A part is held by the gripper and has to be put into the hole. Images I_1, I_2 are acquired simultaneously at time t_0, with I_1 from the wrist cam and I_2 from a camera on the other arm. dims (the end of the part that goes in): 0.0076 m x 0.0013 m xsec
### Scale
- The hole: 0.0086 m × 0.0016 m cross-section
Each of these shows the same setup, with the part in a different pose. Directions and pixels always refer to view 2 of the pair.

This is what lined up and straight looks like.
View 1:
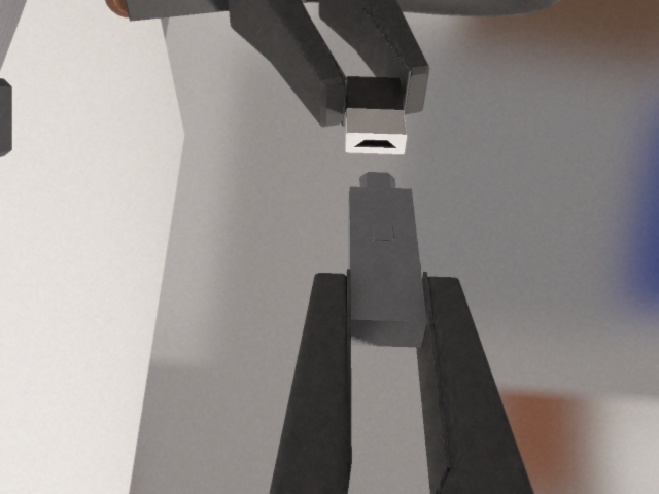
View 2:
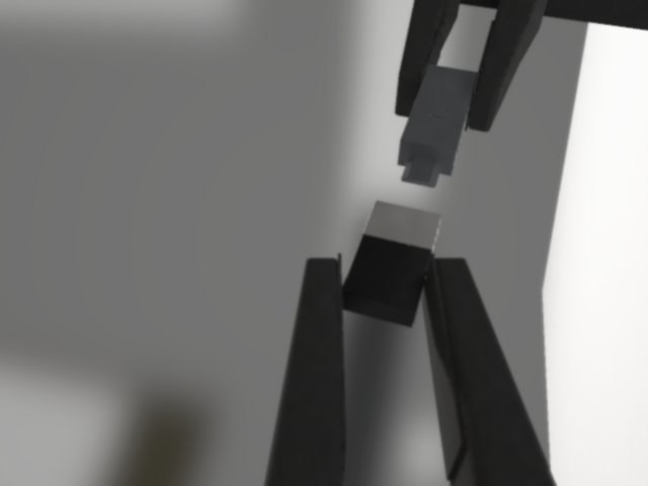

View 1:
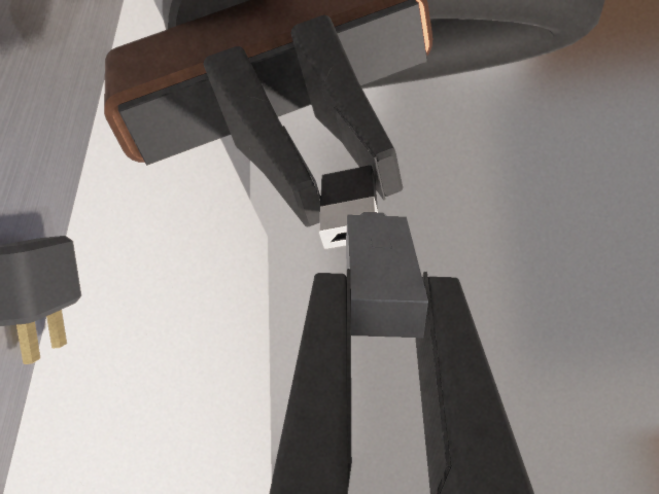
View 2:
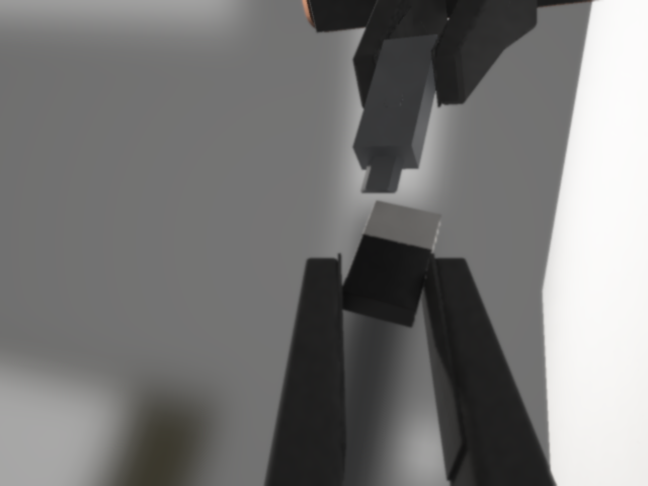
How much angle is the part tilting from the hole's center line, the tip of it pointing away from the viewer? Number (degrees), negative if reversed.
11

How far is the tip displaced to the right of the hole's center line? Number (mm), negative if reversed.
-7.2

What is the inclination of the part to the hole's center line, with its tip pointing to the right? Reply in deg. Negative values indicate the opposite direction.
5

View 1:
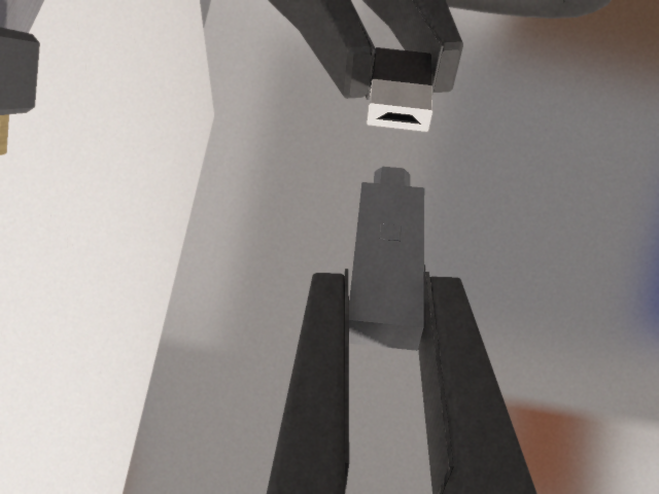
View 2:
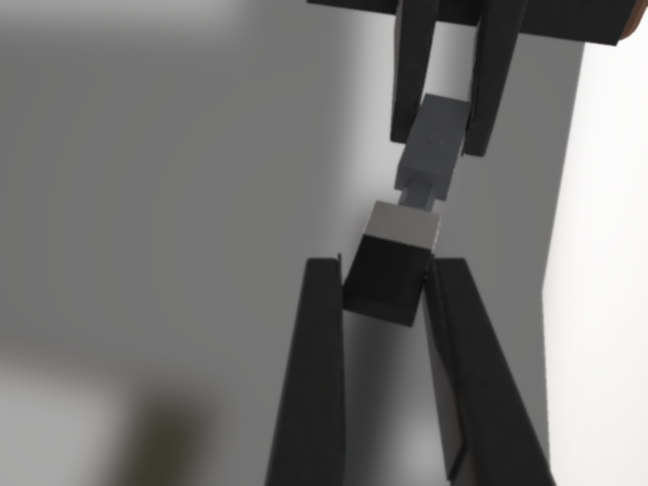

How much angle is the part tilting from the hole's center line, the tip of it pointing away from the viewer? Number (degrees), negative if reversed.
-3

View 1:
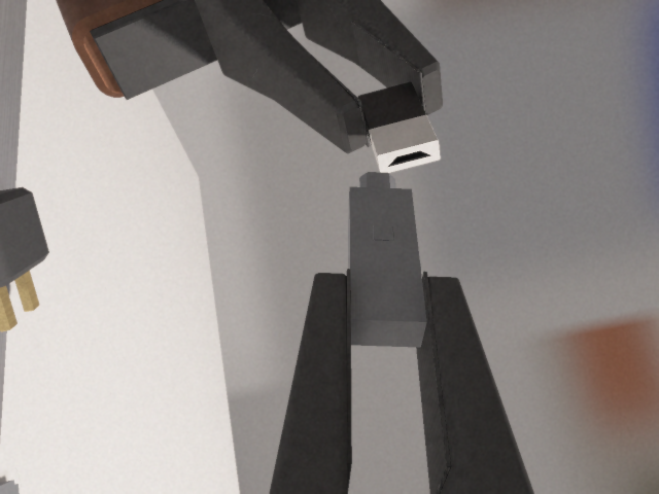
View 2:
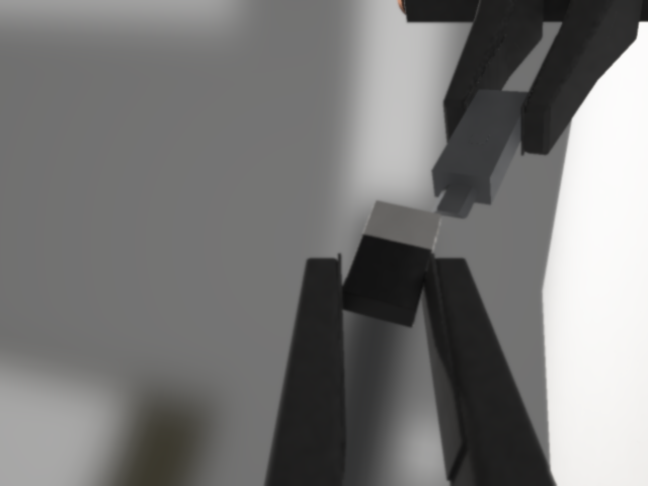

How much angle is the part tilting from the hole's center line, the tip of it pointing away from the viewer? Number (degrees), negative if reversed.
2

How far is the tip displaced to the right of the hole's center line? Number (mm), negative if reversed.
7.5

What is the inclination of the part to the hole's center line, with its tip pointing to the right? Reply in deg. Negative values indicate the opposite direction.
-9
